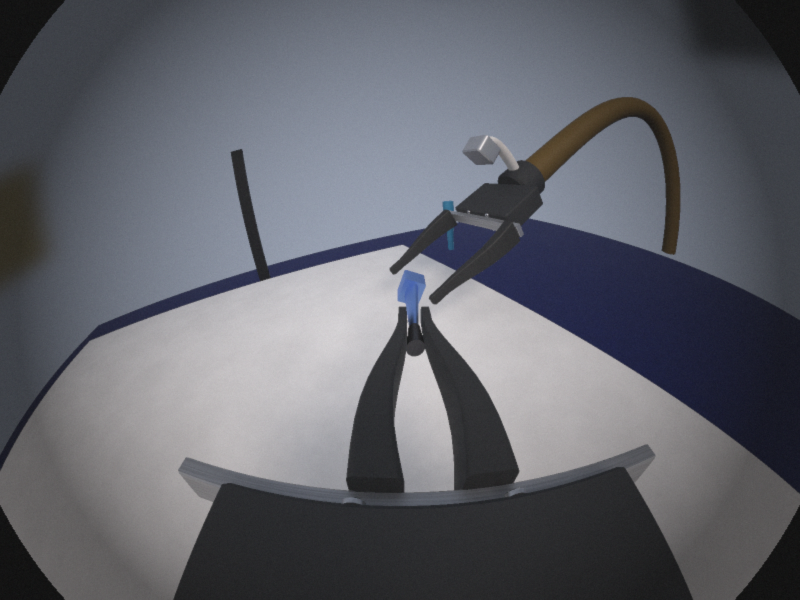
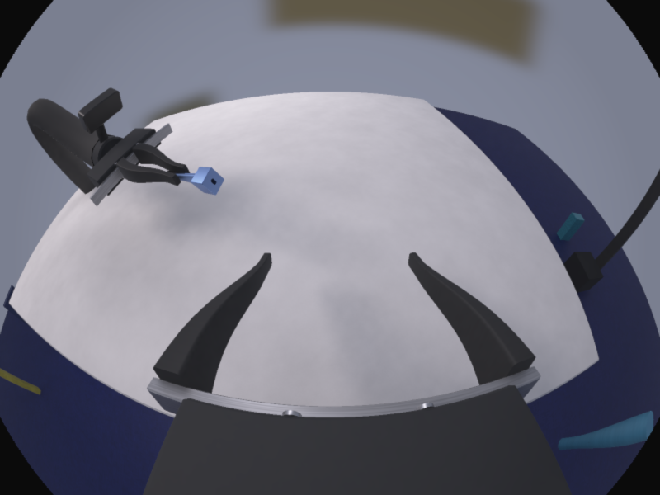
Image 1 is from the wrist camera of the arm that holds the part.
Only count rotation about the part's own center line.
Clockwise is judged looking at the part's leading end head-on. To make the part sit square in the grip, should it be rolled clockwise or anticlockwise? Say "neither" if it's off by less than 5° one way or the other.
Clockwise
